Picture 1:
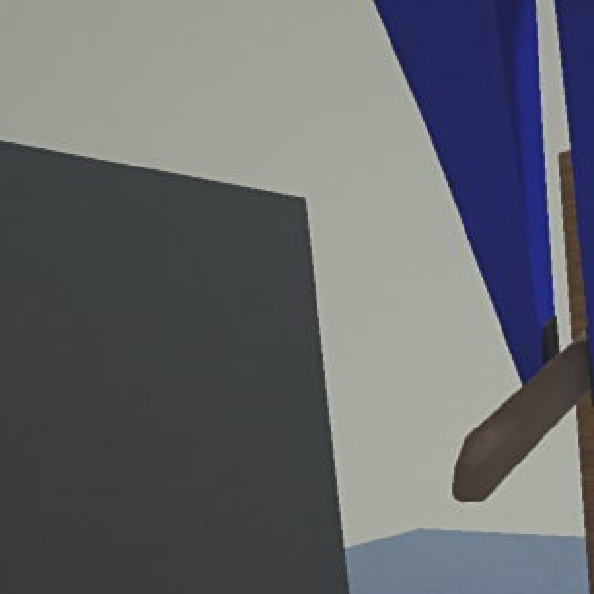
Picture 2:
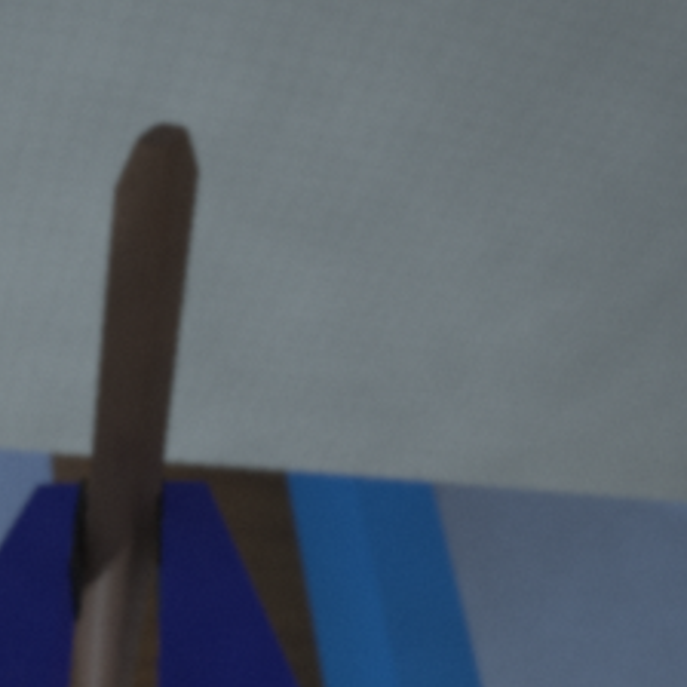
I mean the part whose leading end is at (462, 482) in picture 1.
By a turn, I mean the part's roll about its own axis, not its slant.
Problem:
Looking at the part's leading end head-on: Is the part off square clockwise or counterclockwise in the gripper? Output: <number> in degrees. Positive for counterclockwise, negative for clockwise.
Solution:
-17

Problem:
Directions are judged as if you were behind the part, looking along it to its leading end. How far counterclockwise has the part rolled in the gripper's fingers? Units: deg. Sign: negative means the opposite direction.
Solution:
17

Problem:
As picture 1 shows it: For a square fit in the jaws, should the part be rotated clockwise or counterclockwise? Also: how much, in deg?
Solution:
Counterclockwise, 17 degrees

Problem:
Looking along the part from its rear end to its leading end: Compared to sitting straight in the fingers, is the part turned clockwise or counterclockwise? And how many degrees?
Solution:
Counterclockwise, 17 degrees
